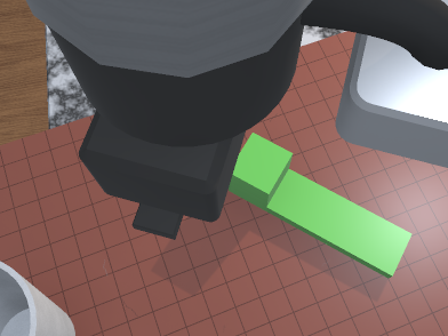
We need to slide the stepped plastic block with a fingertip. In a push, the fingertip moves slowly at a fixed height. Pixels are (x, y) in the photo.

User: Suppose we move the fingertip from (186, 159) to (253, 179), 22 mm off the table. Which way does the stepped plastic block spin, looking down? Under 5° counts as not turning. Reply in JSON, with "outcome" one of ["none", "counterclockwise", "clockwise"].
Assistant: {"outcome": "none"}

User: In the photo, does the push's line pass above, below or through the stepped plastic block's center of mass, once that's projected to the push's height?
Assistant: Through it

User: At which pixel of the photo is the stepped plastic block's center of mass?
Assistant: (294, 195)
